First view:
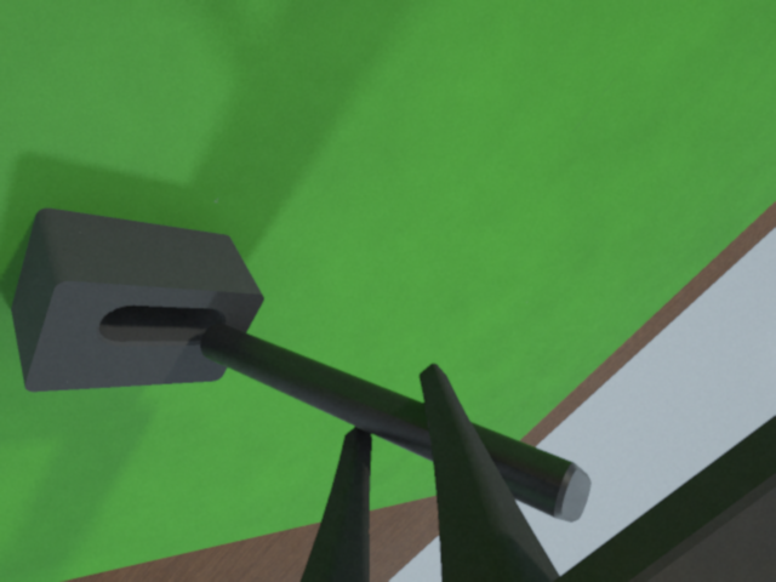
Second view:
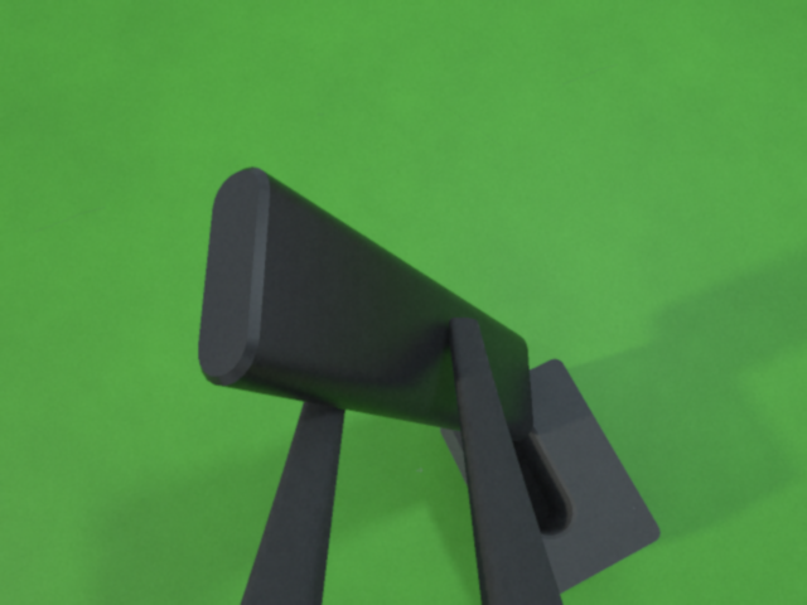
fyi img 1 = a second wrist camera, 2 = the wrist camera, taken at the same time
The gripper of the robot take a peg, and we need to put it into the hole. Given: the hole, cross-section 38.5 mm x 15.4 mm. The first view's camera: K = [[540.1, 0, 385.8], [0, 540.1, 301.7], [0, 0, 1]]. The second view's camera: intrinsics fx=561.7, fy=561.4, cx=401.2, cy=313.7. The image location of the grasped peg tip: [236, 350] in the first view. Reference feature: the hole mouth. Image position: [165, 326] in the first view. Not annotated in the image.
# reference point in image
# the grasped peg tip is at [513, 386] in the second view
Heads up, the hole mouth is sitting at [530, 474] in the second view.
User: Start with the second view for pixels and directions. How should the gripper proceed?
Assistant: Swing the peg's tail end 31.2° to the right, pivoting on its tip. Turn it 25.5° anticlockwise, as seen from its tail end. Shift the peg 4.4 mm to the right and 28.1 mm toward the bottom of the picture. Then push it straight in.
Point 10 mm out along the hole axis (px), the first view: [174, 349]
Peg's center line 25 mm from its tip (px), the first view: [286, 371]
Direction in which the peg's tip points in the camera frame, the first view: [-0.81, -0.24, 0.54]
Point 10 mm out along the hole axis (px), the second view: [537, 473]
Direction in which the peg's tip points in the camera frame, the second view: [0.52, 0.25, 0.82]
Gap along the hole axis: 3.1 mm
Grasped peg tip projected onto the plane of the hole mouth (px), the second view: [511, 387]
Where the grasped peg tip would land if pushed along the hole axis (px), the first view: [233, 344]
